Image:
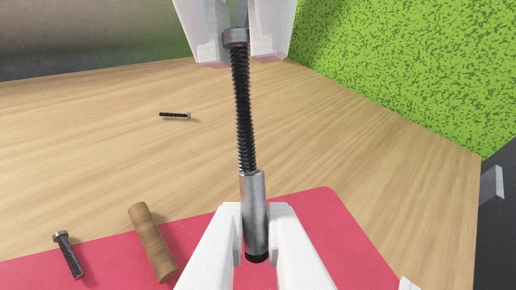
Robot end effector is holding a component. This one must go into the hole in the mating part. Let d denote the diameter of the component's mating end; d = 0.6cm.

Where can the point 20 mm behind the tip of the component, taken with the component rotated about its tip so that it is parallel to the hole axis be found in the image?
(243, 109)
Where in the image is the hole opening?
(251, 171)
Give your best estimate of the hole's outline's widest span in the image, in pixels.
18
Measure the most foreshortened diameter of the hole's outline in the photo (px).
4
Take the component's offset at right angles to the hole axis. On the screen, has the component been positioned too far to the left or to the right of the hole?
It has been positioned too far to the left.
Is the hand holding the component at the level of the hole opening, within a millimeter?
yes
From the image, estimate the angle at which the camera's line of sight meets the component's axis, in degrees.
72
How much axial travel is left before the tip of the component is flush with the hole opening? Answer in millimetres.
0.8 mm
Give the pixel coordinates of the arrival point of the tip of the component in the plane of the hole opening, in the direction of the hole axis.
(248, 173)
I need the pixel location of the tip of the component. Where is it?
(248, 171)
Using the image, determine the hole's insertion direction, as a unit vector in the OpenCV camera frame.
[0.07, 0.99, 0.12]
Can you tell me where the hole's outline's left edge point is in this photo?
(242, 172)
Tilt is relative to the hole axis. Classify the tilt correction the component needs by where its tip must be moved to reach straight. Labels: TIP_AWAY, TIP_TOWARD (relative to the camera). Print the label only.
TIP_TOWARD
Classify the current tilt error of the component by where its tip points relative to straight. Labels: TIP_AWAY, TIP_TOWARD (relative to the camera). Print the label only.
TIP_AWAY
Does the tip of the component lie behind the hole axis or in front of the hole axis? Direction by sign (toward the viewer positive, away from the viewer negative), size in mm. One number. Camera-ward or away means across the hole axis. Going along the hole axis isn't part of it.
2.9
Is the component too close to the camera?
Yes.
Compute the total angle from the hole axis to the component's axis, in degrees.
4
